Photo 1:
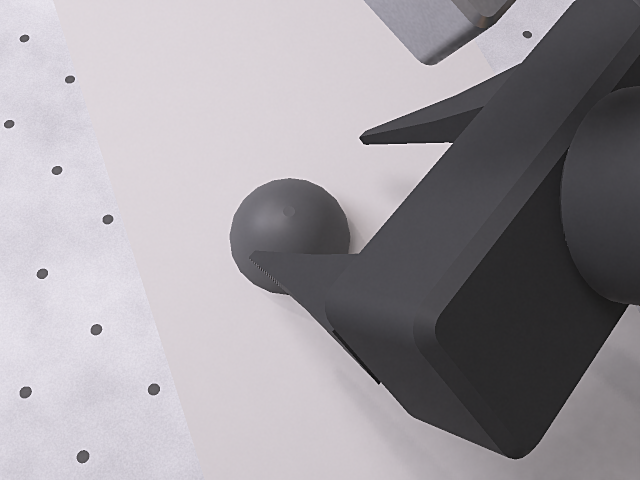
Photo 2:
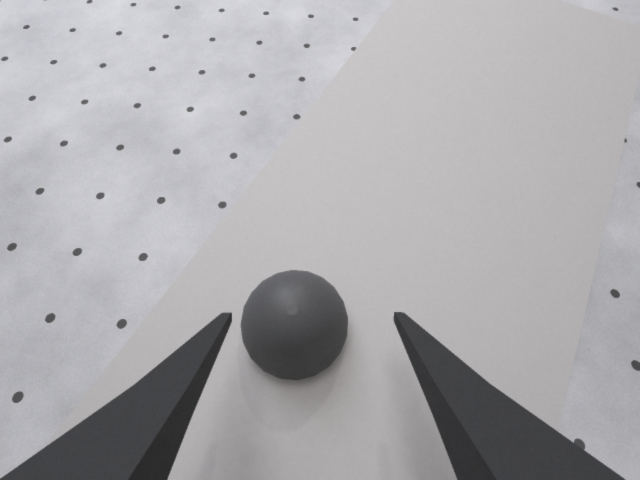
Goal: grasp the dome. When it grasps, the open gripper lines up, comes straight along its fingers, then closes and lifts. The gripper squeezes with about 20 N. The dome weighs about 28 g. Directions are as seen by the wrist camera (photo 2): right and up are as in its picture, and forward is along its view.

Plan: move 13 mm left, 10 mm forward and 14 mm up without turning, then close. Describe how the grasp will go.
The fingers miss it, and close on air.
